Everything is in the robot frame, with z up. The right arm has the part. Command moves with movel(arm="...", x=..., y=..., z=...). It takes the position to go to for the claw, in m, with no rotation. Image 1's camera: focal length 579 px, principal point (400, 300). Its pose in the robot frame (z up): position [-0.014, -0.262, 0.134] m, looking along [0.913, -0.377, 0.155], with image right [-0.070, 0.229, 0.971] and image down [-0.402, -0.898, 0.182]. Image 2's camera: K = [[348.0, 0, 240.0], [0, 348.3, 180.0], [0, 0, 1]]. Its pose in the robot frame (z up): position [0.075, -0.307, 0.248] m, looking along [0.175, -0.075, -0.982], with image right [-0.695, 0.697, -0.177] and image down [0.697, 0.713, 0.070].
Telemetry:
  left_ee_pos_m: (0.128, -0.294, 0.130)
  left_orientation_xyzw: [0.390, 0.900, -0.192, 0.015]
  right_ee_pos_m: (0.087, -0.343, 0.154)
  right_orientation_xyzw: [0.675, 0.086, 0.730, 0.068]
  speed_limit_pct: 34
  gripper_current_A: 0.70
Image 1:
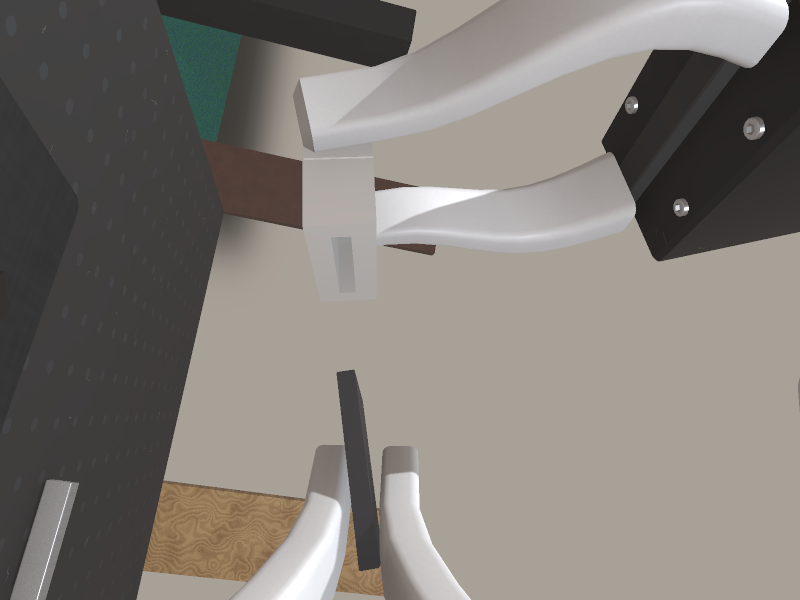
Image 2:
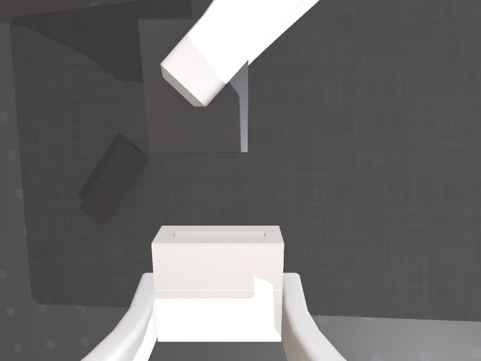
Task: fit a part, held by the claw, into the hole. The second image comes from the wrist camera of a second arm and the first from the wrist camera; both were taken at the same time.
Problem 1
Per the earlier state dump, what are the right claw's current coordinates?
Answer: (0.087, -0.343, 0.154)

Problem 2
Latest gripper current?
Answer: 0.70 A

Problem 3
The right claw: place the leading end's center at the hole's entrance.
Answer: movel(arm="right", x=0.102, y=-0.321, z=0.148)
